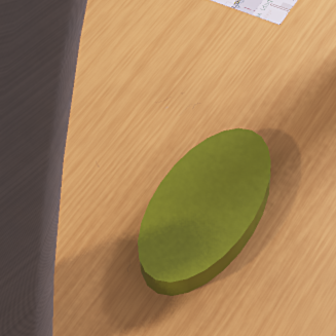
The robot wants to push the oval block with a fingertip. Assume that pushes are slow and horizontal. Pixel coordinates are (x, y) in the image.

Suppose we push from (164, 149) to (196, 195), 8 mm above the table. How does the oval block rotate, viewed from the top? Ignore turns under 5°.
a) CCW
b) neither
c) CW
b
